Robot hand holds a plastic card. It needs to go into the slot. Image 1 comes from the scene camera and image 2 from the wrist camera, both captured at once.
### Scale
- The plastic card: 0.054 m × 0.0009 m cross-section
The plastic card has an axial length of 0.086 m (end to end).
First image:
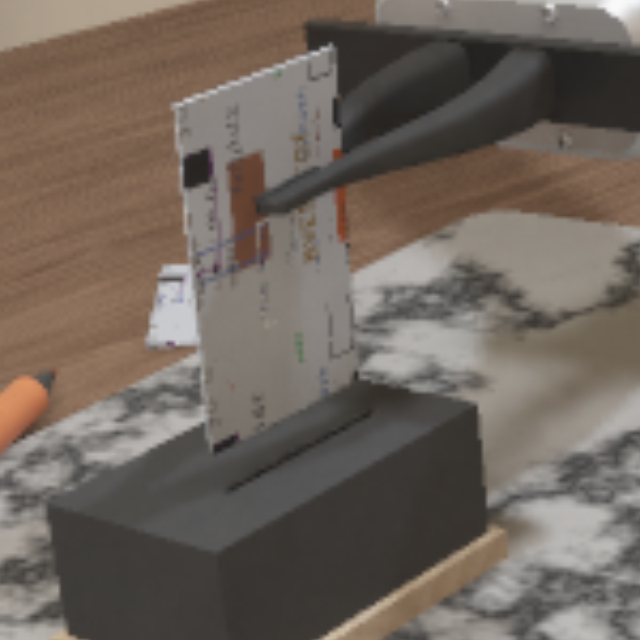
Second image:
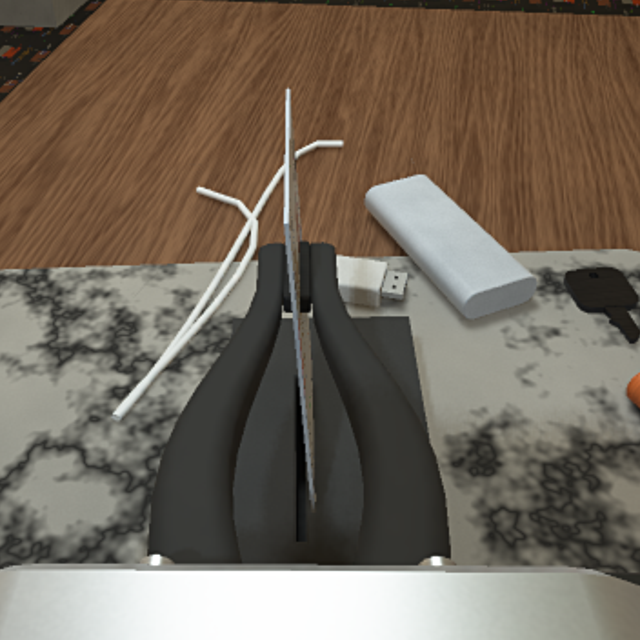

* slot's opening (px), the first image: (302, 448)
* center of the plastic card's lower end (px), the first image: (286, 416)
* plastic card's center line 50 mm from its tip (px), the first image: (269, 223)
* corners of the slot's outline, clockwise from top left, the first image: (221, 489), (370, 408), (378, 410), (229, 491)
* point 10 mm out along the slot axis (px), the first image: (297, 411)
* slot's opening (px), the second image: (300, 450)
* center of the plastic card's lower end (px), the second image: (311, 426)
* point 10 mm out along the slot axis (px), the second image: (299, 425)
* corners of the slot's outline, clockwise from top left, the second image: (295, 376), (304, 376), (306, 540), (296, 540)
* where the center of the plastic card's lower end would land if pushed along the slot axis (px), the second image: (312, 447)
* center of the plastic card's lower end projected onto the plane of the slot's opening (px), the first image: (290, 447)
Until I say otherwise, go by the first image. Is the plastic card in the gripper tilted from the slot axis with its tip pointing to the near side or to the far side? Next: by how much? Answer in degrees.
far side, 2.0°
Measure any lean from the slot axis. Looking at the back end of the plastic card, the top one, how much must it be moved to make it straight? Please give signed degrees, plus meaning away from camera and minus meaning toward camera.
+2.0°
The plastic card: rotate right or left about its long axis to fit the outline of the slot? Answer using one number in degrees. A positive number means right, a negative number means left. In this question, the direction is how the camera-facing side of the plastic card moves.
0.0
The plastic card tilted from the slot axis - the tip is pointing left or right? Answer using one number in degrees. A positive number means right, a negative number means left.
-1.9
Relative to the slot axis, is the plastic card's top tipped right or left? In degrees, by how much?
right, 1.9°
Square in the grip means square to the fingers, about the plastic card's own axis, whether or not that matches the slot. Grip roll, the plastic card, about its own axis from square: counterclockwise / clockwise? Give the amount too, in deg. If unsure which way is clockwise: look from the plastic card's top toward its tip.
0.0°
